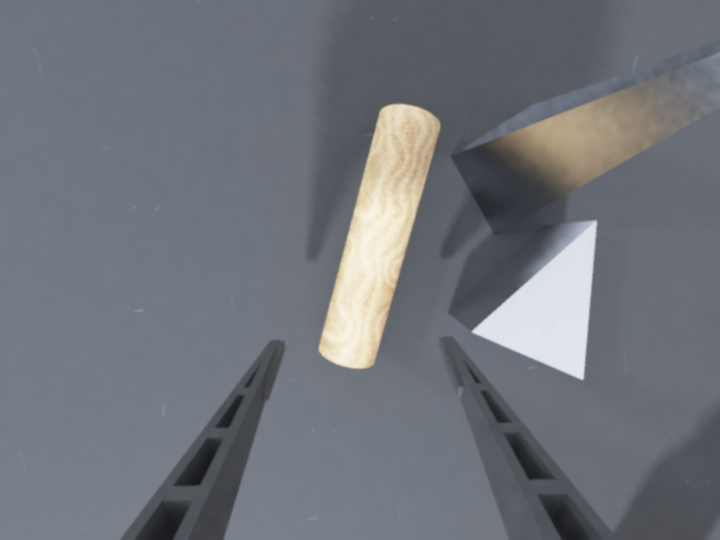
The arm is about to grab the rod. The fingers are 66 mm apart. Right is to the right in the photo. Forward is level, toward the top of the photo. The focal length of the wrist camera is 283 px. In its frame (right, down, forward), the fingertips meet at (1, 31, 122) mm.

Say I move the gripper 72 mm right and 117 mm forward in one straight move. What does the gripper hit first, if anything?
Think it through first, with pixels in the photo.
Path of the gripper's tip: (361, 342) to (545, 51)
Height above the table: 39 mm to 39 mm
After 69 mm, a finger hits the steel pyramid at (545, 196).
Answer: The steel pyramid

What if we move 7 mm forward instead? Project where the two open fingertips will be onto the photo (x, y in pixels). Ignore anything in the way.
(284, 329) and (438, 326)
